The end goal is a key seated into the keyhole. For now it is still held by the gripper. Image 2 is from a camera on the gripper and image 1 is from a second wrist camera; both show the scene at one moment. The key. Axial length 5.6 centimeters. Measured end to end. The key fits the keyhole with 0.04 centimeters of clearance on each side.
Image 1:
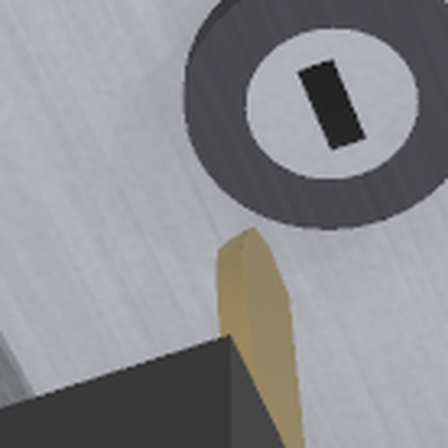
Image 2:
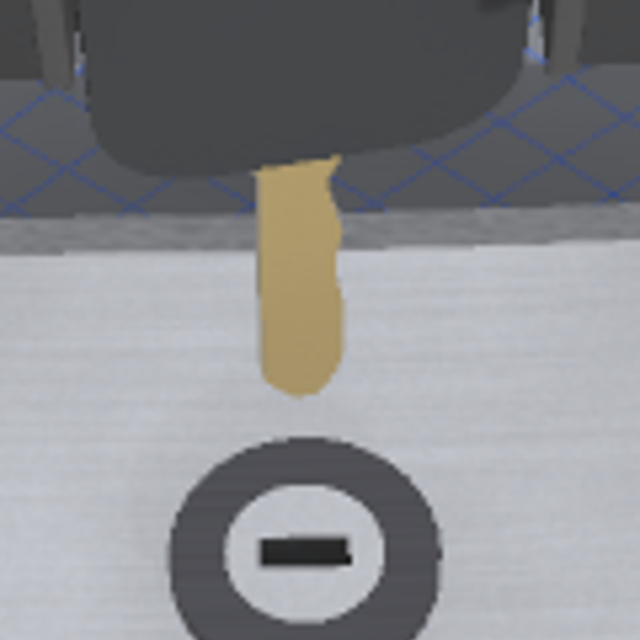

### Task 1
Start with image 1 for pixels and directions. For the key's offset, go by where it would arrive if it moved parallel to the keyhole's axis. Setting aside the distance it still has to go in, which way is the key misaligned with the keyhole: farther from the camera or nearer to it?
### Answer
Farther
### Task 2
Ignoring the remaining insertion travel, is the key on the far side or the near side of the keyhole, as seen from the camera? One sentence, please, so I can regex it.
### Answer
It is on the far side.
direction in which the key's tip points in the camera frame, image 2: [0.00, 0.73, 0.69]
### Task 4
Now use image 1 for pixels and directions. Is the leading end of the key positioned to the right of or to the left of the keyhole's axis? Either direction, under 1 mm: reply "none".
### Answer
left
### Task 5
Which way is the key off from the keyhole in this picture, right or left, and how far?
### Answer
Left, 6 mm
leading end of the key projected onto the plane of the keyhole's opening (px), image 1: (245, 132)
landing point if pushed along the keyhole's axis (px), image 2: (306, 480)
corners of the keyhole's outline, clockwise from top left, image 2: (258, 537), (350, 535), (351, 566), (259, 568)
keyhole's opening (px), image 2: (304, 552)
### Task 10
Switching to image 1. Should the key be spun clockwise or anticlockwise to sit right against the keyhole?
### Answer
clockwise
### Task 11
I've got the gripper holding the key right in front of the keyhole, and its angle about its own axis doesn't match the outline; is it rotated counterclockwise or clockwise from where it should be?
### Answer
It's rotated 11° counterclockwise from where it should be.
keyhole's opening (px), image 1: (331, 105)
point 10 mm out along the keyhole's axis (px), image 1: (340, 178)
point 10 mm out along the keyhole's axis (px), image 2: (302, 489)
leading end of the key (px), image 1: (248, 243)
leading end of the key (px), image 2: (303, 384)
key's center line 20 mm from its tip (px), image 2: (305, 229)
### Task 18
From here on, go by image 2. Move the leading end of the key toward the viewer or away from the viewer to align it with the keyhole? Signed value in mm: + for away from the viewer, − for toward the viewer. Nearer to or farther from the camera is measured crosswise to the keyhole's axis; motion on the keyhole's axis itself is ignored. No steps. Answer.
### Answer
-7
